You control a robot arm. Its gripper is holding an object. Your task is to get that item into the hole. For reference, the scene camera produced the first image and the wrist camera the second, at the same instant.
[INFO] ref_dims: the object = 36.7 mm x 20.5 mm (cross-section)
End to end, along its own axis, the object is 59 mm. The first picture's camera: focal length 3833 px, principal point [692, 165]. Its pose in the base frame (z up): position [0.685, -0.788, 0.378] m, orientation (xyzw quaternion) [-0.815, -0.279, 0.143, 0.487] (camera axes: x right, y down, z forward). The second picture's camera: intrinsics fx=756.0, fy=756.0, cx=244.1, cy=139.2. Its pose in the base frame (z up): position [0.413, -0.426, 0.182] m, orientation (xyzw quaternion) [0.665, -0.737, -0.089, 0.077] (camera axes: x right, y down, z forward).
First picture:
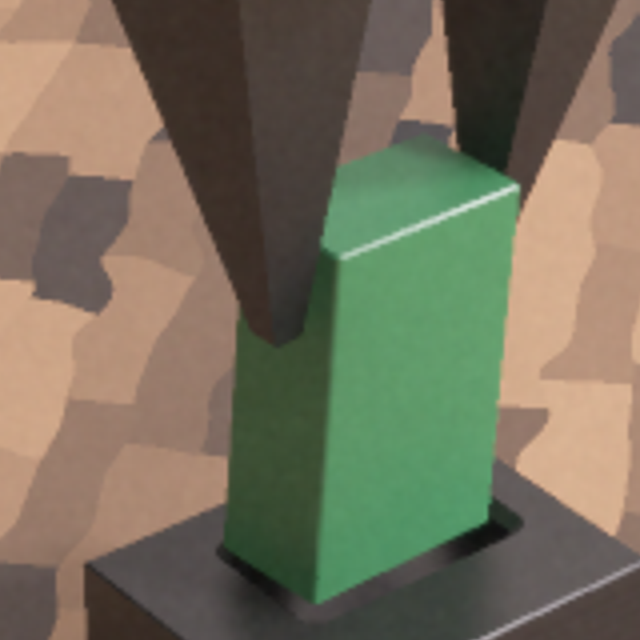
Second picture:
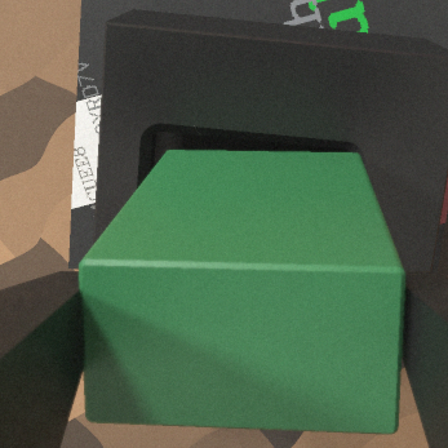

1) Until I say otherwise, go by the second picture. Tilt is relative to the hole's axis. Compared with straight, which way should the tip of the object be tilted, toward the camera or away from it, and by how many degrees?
Toward the camera, 2°
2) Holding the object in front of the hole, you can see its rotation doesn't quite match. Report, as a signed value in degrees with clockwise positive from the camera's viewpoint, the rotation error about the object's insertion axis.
-6 degrees
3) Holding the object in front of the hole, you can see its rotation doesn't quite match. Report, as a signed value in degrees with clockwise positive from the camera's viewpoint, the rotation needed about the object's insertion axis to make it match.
+6 degrees
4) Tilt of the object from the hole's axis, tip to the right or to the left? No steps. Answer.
Right
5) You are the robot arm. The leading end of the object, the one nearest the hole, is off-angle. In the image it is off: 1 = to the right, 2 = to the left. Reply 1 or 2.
1
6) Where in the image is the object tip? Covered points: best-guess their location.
[262, 203]
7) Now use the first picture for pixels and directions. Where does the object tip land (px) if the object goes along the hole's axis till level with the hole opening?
[356, 543]
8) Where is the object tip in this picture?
[356, 534]
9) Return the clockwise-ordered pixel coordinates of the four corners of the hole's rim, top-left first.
[224, 549], [425, 460], [516, 524], [314, 617]
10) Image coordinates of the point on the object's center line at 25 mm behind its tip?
[367, 394]
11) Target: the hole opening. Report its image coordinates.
[371, 536]
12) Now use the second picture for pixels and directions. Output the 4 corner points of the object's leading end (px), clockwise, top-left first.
[168, 151], [358, 154], [355, 254], [170, 249]
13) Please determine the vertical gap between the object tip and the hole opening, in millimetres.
1.6
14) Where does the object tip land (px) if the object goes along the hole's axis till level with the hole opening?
[262, 200]
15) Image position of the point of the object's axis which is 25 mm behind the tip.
[255, 247]
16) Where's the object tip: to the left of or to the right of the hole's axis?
Right
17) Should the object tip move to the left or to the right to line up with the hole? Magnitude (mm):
2.7 mm left
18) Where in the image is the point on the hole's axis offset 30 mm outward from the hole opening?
[247, 260]
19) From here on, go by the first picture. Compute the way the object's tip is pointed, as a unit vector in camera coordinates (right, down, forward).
[-0.11, 0.88, 0.46]
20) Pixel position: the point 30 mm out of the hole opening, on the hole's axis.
[370, 369]
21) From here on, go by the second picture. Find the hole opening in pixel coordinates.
[247, 199]
